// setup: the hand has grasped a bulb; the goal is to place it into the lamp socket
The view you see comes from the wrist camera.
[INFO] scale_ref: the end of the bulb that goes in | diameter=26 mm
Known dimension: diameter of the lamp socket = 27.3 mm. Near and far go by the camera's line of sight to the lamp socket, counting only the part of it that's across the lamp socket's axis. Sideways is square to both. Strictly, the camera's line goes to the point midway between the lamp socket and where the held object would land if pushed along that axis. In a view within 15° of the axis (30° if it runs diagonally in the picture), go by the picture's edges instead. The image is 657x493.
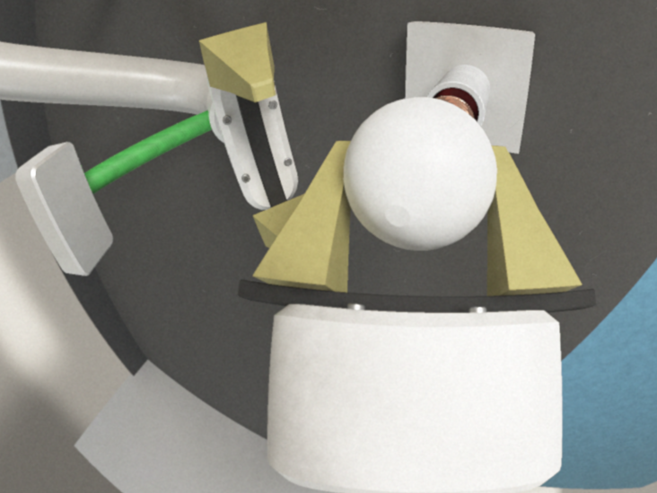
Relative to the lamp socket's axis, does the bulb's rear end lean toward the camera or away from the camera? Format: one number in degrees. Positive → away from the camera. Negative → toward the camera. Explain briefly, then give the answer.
If it were straight, the bulb would be seen about 21° from end-on
It's seen about 21° from end-on
Its rear end leans 21 - 21 = 0°
Final answer: 0
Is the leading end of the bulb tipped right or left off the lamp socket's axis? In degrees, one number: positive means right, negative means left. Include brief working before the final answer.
Leading end at (448, 120)
50 mm back along its center line: (425, 164)
If it were straight, that would be at (425, 164)
The difference has a component of 0.4 px left
At about 2.77 px/mm, that's 0.4 / 2.77 = 0.1 mm
Its rear end leans asin(0.1 / 50) = 0° that way
Final answer: 0
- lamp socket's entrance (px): (453, 112)
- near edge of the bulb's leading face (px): (459, 99)
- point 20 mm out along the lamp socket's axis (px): (446, 124)
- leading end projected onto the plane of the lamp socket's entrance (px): (453, 111)
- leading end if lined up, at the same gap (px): (448, 121)
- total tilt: 0°
